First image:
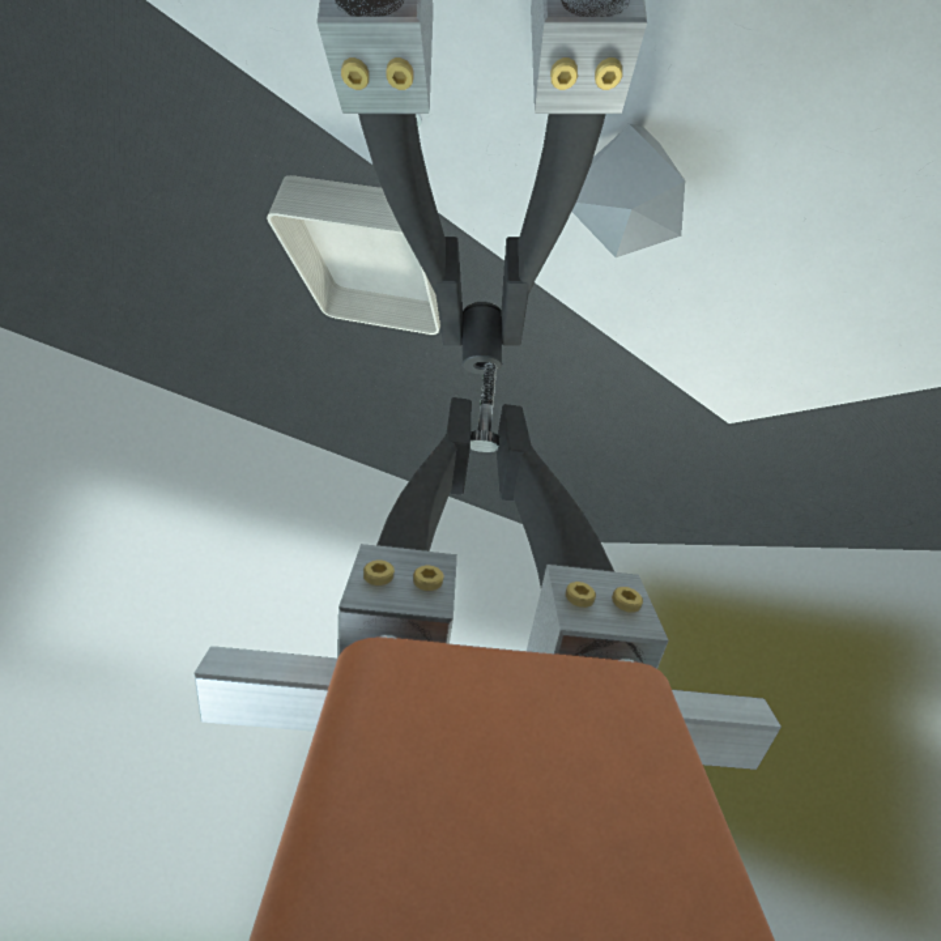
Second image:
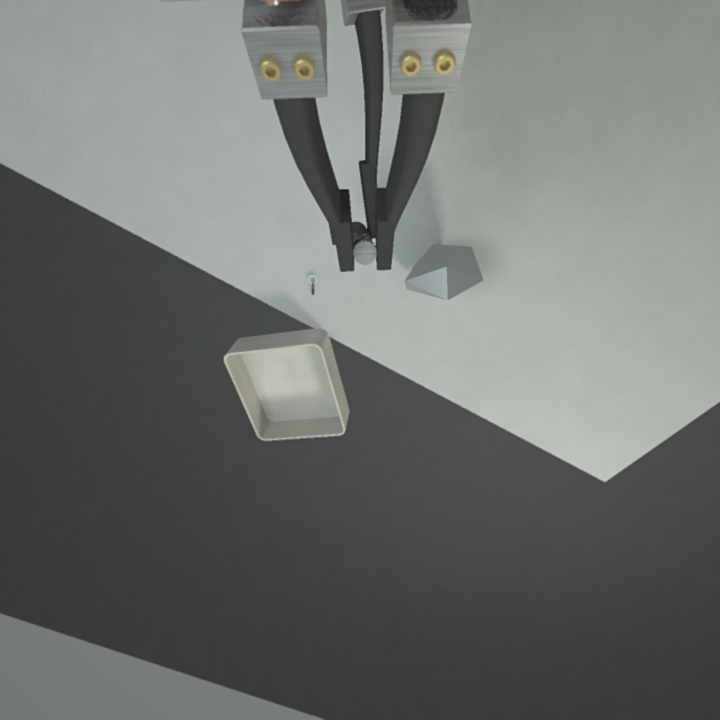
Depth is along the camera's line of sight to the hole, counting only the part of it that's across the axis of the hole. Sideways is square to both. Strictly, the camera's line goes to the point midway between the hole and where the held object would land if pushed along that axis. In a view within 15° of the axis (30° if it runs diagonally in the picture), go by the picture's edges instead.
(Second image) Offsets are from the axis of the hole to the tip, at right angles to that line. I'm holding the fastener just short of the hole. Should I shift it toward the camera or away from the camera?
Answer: I should shift it away from the camera.

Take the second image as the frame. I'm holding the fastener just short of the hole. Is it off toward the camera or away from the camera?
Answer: It's off toward the camera.

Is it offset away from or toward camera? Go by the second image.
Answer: Toward

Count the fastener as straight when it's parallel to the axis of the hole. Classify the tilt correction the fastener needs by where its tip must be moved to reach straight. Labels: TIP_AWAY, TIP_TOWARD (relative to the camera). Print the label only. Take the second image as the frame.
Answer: TIP_TOWARD

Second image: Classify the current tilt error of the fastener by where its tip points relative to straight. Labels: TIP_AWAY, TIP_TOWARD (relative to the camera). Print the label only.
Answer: TIP_AWAY

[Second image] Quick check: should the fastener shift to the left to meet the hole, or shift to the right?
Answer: It should shift to the left.

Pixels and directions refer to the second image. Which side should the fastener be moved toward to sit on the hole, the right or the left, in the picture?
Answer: left

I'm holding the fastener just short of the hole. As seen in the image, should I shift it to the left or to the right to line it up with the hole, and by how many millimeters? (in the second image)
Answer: To the left, 4 mm

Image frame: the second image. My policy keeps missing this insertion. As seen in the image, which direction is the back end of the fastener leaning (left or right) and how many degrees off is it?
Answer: Left, 4.7 degrees

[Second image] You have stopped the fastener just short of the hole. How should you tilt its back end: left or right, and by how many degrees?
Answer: Right, 4.7°

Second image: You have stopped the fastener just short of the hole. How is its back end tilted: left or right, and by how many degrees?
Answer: Left, 4.7°
